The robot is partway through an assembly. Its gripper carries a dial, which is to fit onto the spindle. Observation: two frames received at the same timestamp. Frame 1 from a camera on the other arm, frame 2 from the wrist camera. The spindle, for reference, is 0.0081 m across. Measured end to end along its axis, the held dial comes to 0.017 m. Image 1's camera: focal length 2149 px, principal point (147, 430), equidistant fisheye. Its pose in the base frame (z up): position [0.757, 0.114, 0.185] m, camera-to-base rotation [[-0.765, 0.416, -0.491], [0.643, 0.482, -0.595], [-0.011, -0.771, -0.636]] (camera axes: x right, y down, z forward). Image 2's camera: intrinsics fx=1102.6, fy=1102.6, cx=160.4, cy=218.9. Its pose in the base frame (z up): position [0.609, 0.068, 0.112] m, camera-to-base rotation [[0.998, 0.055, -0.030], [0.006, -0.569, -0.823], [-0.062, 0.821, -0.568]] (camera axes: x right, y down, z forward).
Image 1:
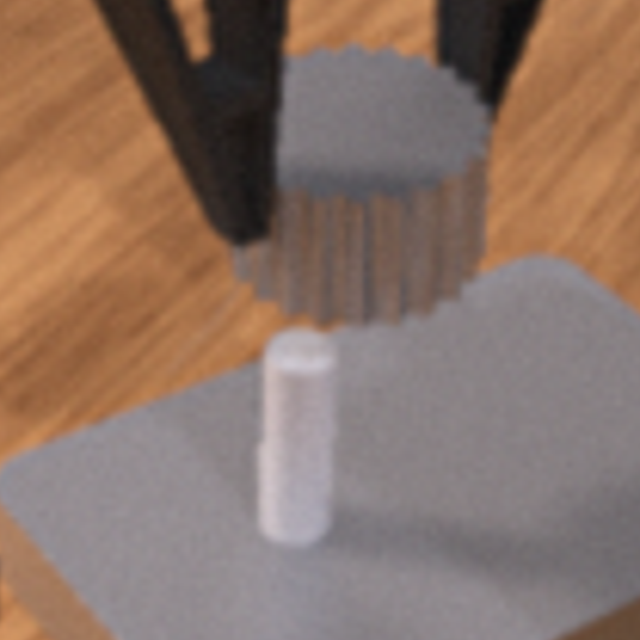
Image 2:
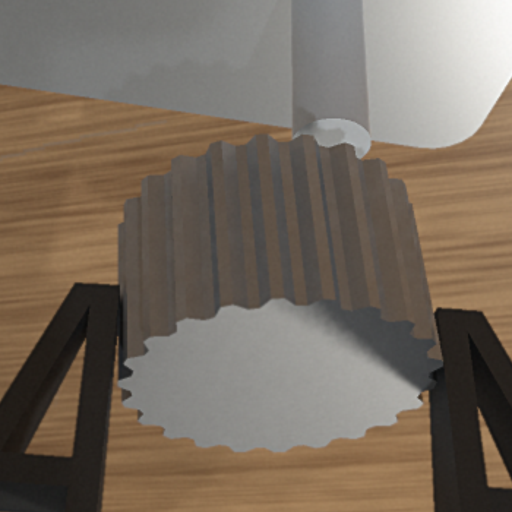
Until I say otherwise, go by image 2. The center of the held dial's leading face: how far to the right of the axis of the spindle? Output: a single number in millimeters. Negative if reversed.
-6.8

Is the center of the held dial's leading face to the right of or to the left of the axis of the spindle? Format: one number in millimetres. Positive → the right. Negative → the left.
-6.8

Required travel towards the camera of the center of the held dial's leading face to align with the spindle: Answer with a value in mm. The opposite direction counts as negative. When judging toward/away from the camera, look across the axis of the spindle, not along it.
-1.4

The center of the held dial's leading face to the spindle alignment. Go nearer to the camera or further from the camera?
further

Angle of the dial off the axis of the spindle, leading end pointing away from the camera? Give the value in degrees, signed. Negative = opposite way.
+1

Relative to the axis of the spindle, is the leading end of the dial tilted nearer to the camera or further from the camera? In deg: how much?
1 degree further

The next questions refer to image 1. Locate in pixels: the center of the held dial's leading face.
(355, 244)

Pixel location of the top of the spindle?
(302, 350)

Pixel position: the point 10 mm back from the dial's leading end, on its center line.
(355, 172)

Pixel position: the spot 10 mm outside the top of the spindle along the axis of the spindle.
(305, 277)

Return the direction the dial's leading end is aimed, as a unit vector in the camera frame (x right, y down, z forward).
[0.06, 0.72, 0.69]

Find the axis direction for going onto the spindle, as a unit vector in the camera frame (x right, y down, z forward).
[0.01, 0.77, 0.64]

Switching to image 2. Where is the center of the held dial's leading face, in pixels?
(264, 229)

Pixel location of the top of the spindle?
(331, 143)

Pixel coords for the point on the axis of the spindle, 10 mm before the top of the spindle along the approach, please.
(333, 223)

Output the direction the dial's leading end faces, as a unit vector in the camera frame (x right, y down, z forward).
[-0.02, -0.81, 0.59]

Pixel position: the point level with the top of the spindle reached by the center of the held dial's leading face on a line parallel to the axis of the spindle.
(265, 136)

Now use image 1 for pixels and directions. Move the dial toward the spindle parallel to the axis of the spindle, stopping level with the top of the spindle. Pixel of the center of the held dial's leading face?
(350, 329)
